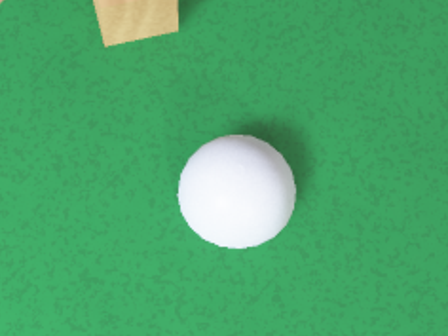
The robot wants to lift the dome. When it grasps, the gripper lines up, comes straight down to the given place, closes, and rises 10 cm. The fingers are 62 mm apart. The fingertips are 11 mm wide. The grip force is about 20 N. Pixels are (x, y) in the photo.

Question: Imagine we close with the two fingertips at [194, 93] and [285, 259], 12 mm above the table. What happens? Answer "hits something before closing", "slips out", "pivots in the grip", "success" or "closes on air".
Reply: slips out
